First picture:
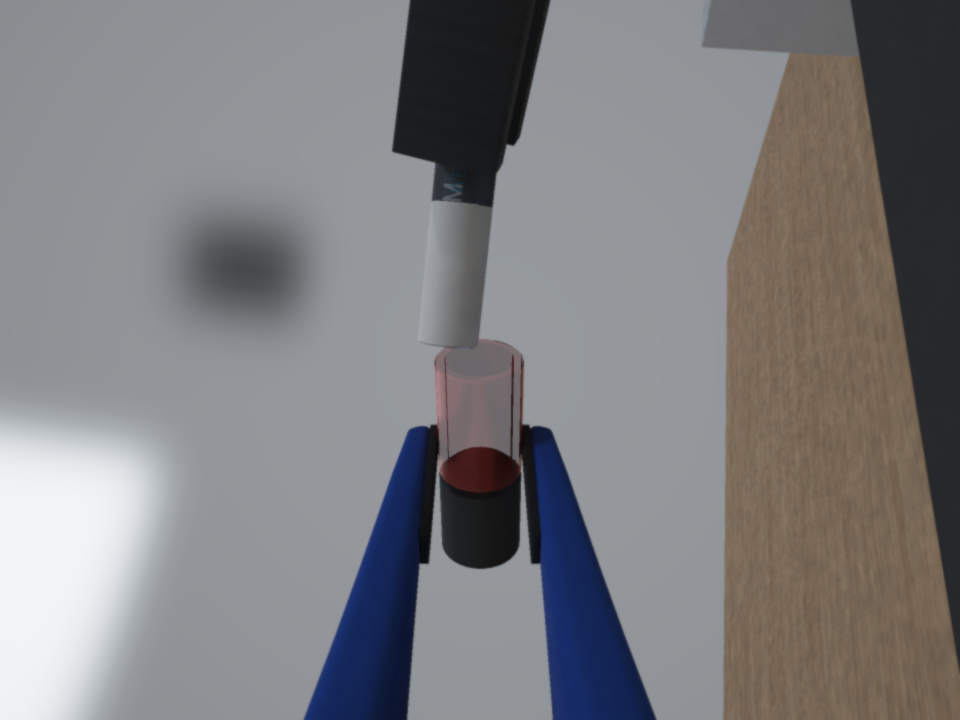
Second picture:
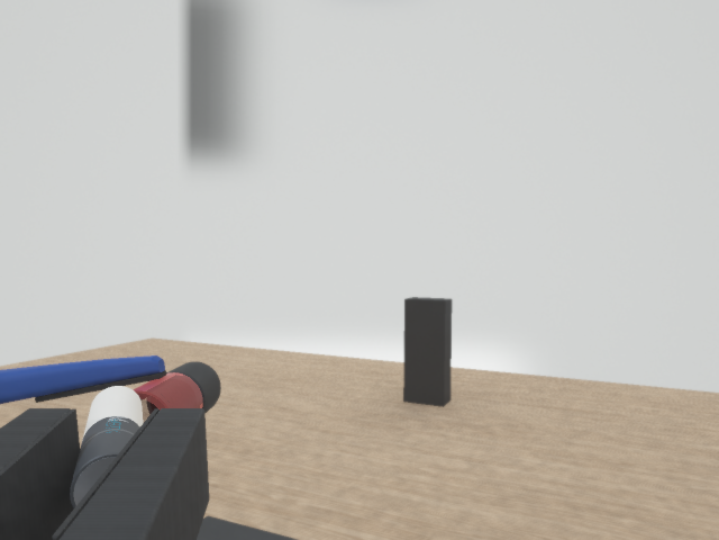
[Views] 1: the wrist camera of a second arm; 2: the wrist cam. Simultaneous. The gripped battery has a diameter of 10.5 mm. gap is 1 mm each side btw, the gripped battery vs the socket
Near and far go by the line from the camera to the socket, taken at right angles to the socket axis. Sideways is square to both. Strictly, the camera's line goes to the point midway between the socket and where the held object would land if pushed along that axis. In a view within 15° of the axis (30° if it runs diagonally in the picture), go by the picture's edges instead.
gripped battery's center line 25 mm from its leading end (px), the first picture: (462, 199)
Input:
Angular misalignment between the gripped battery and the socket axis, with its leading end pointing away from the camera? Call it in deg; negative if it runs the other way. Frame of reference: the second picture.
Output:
+19
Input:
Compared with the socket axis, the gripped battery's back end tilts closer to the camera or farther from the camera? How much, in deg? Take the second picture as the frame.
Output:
closer, 19°
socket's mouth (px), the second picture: (137, 426)
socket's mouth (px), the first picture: (479, 358)
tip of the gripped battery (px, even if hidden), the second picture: (116, 409)
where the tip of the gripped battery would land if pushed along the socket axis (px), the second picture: (124, 404)
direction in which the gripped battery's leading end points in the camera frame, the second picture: [-0.37, -0.03, 0.93]
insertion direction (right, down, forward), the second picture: [0.02, 0.01, 1.00]
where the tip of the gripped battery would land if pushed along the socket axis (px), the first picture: (448, 365)
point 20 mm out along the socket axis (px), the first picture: (478, 254)
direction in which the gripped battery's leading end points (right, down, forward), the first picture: [-0.11, 0.99, 0.13]
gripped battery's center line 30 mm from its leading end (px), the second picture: (112, 456)
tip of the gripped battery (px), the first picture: (447, 344)
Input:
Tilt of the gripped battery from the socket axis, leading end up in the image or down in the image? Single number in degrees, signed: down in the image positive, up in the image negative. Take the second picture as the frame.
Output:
-14
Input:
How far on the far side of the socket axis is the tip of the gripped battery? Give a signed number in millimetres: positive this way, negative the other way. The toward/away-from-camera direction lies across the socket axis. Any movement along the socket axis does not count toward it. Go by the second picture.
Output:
0.0
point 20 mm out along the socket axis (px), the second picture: (95, 455)
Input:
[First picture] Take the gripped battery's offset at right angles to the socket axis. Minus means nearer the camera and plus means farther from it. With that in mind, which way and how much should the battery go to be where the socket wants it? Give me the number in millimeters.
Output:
+2.0 mm
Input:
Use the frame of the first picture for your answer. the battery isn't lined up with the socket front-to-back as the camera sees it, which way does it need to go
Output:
back, away from the camera
